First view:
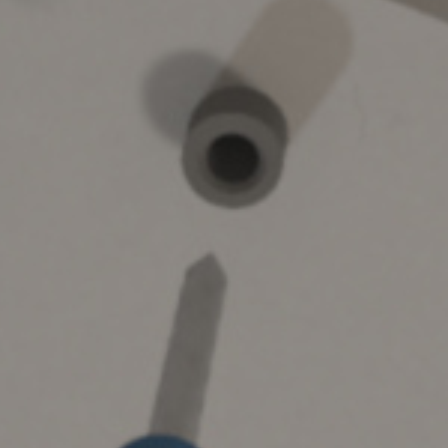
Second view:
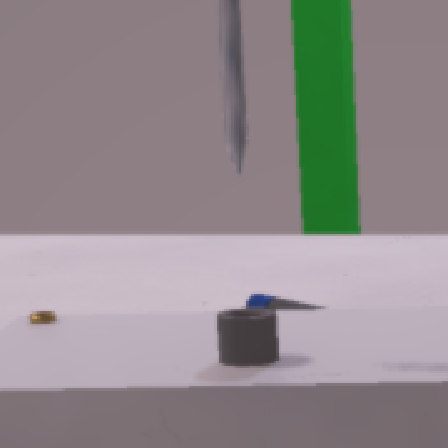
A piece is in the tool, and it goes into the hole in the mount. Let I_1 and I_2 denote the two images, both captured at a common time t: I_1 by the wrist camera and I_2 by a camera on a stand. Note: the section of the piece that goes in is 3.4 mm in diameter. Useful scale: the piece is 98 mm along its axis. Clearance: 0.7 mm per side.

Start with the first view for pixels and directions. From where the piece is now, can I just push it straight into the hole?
Yes. It's lined up and straight, so guide it straight in.
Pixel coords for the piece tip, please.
(210, 255)
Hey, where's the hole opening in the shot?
(232, 161)
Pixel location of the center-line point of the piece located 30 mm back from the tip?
(174, 426)
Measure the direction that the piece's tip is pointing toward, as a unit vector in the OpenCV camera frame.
[0.12, -0.37, 0.92]
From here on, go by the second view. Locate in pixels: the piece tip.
(238, 175)
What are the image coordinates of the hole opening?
(246, 313)
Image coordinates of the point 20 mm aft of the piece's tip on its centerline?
(230, 33)
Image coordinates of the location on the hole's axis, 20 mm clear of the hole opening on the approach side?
(238, 177)
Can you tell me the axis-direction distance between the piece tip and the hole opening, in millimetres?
20.4 mm
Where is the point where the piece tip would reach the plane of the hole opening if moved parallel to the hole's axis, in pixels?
(247, 312)
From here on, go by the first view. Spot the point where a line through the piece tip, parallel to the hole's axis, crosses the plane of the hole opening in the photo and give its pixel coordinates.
(230, 164)
